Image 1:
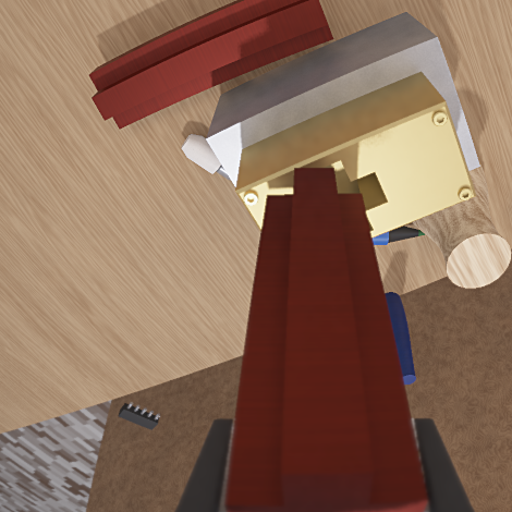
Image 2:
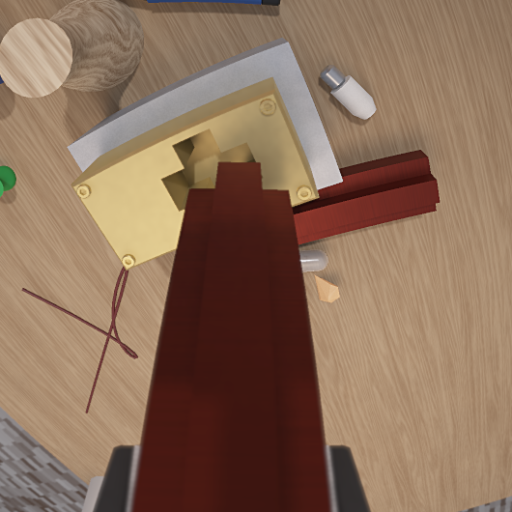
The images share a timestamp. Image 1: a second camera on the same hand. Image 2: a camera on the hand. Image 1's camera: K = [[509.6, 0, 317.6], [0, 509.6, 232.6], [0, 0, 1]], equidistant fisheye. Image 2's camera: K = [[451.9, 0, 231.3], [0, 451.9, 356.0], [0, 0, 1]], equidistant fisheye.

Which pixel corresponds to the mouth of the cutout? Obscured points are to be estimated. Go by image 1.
(340, 204)
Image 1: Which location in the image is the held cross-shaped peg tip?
(314, 211)
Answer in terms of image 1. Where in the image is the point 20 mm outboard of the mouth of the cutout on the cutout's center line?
(344, 228)
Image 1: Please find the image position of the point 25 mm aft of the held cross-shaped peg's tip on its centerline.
(315, 240)
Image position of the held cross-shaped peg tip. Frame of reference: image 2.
(238, 206)
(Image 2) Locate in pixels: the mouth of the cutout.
(211, 177)
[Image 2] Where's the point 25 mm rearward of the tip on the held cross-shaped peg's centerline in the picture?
(238, 238)
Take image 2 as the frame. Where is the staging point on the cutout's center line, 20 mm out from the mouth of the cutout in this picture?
(206, 194)
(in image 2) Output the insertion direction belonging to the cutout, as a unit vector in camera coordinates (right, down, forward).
[0.06, -0.67, 0.74]
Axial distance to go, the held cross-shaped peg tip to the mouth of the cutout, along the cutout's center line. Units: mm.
15.8 mm
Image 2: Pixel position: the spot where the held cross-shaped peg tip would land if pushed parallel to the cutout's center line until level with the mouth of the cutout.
(240, 192)
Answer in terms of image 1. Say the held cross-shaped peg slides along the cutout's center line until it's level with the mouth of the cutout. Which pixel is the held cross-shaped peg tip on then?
(312, 192)
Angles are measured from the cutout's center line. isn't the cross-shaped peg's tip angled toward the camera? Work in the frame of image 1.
no
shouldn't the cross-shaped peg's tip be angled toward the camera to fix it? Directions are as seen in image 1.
yes
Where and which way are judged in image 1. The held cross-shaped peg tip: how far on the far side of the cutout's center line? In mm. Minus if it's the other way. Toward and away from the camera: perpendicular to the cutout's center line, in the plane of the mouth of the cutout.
-8.3
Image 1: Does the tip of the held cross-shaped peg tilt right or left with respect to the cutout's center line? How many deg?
1° right
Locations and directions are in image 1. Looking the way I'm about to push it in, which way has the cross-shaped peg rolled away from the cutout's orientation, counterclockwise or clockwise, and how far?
Clockwise, 25°.
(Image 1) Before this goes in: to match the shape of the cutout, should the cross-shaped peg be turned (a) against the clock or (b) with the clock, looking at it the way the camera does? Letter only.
a
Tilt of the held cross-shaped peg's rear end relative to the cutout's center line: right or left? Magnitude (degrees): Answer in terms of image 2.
3° right
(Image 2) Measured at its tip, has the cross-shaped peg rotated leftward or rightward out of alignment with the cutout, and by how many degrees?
Leftward, 3°
